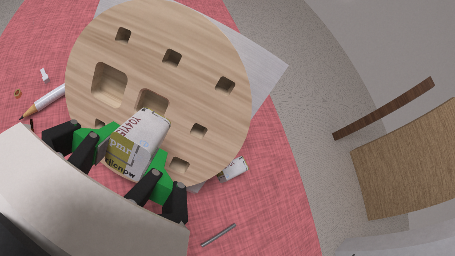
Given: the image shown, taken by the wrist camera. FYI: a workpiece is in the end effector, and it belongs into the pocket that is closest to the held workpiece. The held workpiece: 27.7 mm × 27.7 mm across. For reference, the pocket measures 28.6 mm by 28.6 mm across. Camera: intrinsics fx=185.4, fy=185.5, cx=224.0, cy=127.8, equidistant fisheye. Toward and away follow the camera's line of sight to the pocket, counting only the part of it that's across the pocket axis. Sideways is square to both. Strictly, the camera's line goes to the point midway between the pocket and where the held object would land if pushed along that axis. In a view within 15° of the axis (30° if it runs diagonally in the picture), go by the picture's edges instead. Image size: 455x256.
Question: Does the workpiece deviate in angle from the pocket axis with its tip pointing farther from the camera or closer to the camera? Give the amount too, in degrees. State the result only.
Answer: 5° farther
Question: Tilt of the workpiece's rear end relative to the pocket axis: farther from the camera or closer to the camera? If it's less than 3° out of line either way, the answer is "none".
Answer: Closer
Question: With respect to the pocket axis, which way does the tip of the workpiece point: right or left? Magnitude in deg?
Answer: 4° right
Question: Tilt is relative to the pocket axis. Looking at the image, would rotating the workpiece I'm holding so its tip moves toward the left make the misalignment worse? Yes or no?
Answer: No
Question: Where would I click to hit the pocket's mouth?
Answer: (151, 107)
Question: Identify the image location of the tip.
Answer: (151, 127)
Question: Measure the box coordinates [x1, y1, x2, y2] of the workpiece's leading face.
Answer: [132, 104, 173, 147]
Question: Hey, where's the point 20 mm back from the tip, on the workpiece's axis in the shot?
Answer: (142, 137)
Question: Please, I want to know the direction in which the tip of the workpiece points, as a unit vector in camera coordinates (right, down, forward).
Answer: [-0.01, -0.39, 0.92]
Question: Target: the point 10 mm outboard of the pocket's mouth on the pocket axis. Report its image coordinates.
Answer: (147, 112)
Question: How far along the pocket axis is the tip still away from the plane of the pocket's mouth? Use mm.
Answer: 28 mm
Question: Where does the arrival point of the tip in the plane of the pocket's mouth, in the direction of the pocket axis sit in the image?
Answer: (161, 112)
